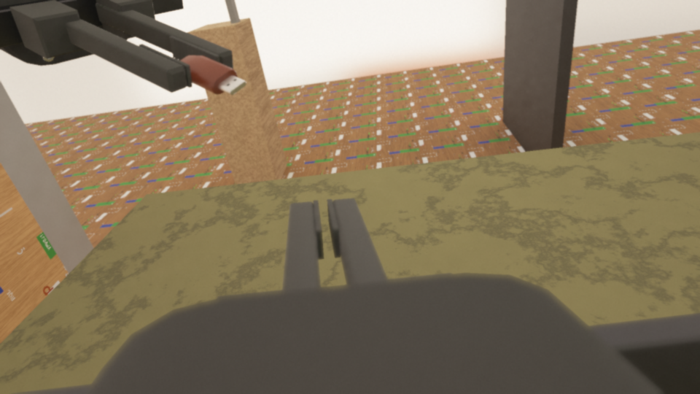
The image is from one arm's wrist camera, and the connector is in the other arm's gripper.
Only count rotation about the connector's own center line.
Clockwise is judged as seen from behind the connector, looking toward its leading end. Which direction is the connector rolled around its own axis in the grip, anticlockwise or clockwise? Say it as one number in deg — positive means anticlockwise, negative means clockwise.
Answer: -14

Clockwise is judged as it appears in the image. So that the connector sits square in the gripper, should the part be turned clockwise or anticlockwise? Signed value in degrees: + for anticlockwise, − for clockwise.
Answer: -14
